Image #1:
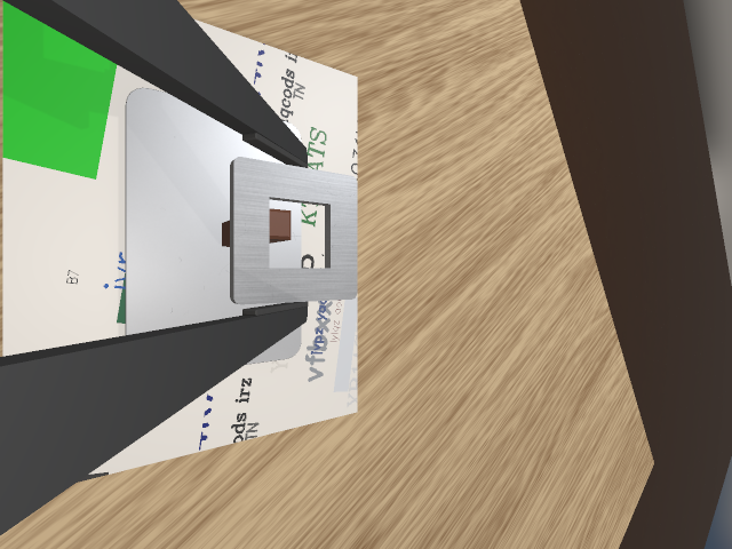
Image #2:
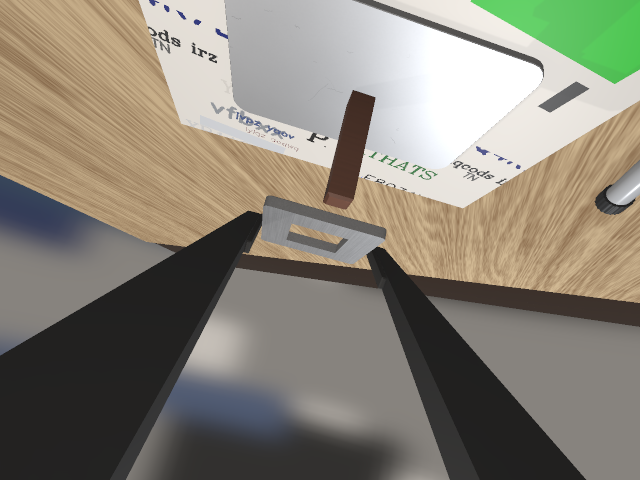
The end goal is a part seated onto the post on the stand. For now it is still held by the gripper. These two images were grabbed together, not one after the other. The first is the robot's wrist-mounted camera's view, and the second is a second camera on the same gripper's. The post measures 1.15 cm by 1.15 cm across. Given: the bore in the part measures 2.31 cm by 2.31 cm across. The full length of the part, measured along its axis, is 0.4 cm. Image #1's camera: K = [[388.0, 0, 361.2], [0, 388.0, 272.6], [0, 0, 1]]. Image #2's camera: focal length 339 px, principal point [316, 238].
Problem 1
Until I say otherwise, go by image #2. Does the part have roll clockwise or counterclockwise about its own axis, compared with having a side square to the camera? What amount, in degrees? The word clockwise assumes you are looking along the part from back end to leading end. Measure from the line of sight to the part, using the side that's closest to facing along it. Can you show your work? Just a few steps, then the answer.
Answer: Across its leading end, its midline runs from [264, 215] to [368, 244]
Square to the camera, that would run from [264, 217] to [370, 243]
So it's rolled about 6° clockwise
=> 6° clockwise

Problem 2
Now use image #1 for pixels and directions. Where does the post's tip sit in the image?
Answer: [278, 223]

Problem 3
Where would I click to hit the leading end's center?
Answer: [296, 235]

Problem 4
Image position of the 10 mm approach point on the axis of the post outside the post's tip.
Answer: [289, 221]

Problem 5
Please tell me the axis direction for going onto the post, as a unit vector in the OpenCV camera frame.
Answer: [-0.58, 0.00, 0.82]

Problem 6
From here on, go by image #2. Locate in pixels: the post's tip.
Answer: [337, 203]

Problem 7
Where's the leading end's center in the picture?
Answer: [317, 230]

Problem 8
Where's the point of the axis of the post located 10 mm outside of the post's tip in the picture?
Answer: [332, 223]

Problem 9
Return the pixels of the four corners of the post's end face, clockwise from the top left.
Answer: [329, 196], [349, 202], [344, 209], [325, 204]

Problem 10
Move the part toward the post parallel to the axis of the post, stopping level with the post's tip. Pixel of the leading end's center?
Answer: [325, 200]

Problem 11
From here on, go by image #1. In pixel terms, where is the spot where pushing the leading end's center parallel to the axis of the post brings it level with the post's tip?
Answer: [279, 238]
